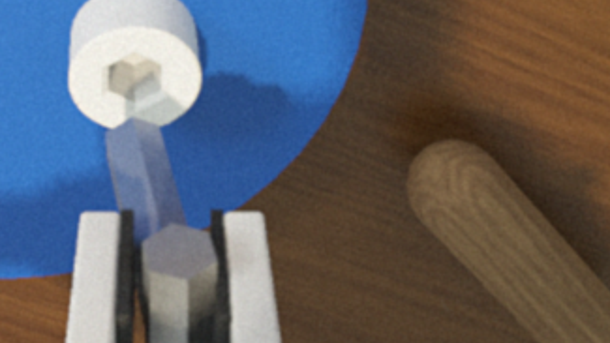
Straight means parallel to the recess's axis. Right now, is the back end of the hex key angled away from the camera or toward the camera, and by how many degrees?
Toward the camera, 2 degrees
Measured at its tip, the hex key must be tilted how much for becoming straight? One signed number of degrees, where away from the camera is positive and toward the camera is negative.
-2°
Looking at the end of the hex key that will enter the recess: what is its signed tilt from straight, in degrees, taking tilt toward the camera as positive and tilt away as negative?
-2°
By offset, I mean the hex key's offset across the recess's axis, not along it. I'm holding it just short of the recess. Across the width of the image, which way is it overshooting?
To the left.
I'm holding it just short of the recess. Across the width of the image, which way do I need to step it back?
To the right.
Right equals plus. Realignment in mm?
0.6 mm
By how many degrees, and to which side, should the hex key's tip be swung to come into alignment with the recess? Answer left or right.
8 degrees, right
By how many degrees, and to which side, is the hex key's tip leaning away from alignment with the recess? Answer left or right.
8 degrees, left
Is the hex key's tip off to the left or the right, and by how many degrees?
The left, 8°
